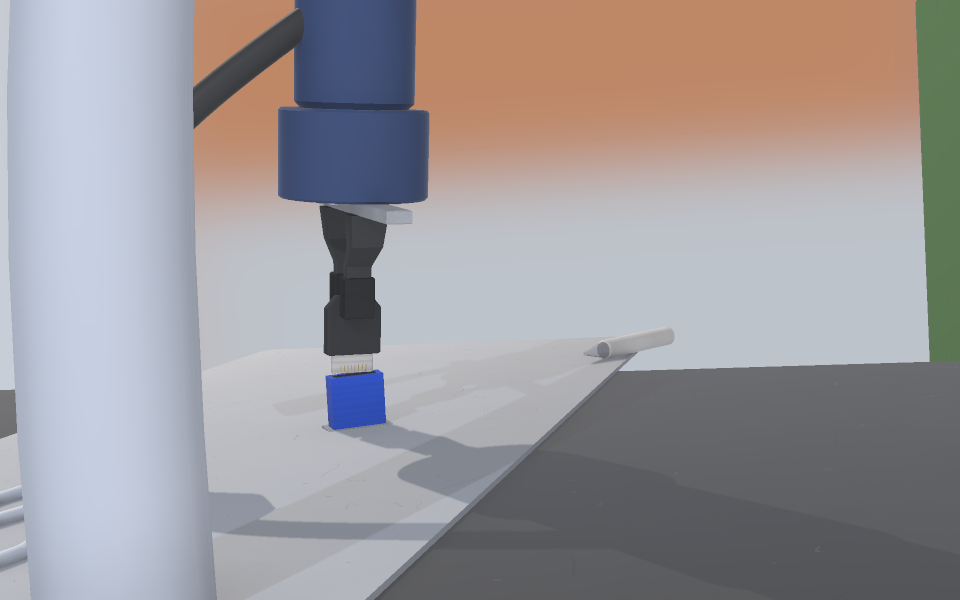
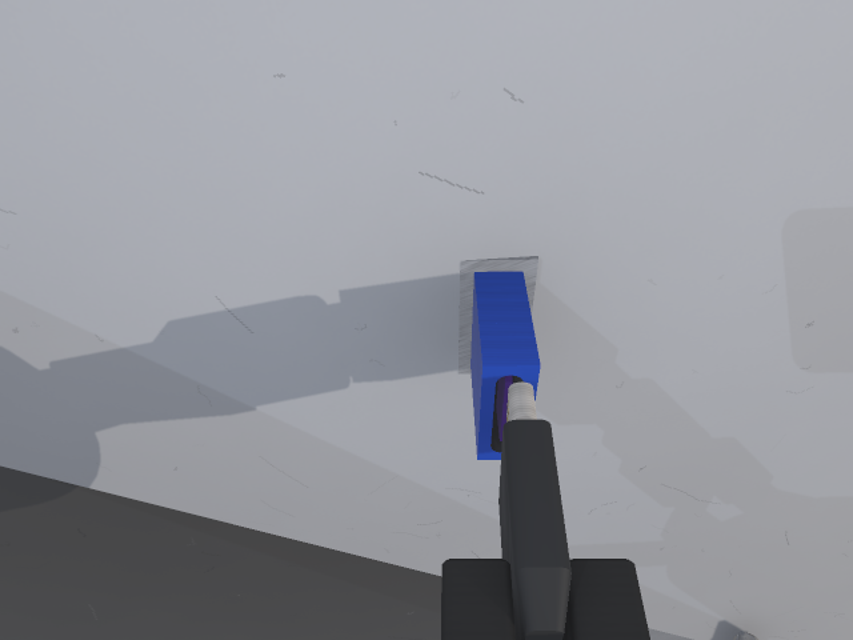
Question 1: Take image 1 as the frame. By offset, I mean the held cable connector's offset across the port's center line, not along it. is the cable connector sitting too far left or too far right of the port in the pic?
too far left
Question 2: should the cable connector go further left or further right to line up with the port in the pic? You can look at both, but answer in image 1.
further right
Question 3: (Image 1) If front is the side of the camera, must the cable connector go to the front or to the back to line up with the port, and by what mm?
To the front, 1.7 mm.
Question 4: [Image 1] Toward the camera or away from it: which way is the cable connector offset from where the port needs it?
Away
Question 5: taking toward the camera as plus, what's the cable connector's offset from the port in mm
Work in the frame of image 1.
-1.7 mm
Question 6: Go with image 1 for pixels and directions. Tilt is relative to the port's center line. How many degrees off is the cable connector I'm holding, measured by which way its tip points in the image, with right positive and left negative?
-4°
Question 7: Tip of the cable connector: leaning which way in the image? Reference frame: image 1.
Left
